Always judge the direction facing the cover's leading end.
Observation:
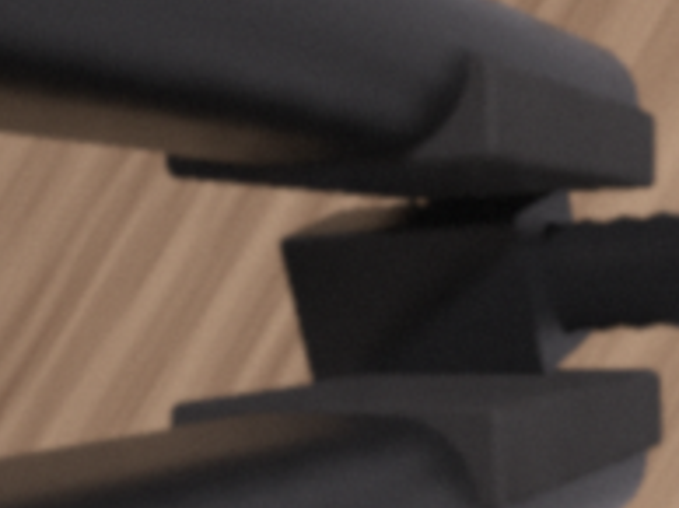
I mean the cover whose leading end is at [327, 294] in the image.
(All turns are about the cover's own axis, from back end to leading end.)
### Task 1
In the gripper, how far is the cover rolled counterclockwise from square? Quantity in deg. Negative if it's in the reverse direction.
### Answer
-17
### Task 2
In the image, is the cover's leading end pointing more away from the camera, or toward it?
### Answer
away
